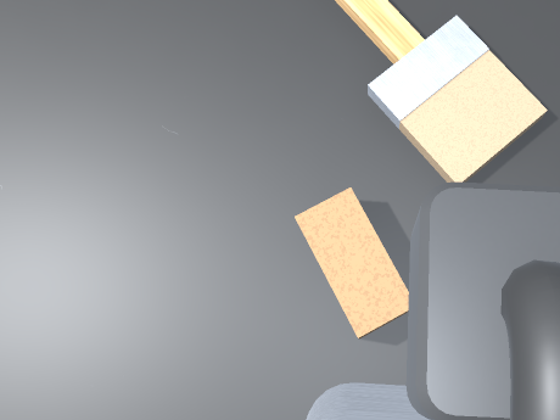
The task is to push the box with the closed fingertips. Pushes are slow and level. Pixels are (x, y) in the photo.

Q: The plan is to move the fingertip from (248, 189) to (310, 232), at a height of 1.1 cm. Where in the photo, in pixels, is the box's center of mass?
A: (355, 264)

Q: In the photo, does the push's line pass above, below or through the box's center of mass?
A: Through it

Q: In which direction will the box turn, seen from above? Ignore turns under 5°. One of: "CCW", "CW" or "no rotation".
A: no rotation
